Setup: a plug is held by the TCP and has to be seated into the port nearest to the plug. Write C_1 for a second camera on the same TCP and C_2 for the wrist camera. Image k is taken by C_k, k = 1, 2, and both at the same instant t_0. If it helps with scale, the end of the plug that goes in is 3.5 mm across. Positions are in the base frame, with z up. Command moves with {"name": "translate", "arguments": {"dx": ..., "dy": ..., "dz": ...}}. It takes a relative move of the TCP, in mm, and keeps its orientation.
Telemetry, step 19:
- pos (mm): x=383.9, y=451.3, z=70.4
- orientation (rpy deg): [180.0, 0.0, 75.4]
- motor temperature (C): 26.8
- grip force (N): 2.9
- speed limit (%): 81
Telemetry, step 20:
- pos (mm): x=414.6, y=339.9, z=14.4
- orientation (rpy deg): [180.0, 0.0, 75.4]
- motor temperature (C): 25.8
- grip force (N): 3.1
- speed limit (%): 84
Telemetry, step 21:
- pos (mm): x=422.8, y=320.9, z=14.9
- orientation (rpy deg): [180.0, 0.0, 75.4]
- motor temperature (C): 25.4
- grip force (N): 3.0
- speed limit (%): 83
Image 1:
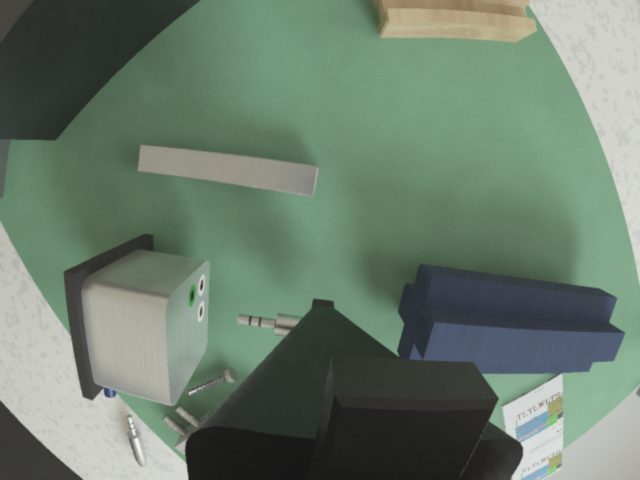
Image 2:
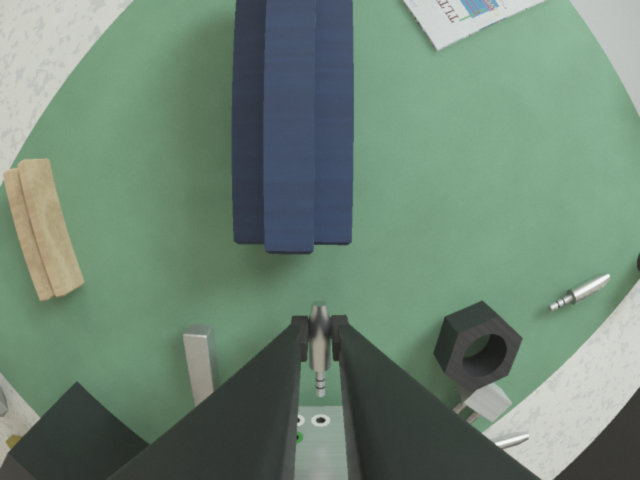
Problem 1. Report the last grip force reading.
3.0 N

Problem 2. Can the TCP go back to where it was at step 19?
{"name": "translate", "arguments": {"dx": -38.9, "dy": 130.4, "dz": 55.5}}
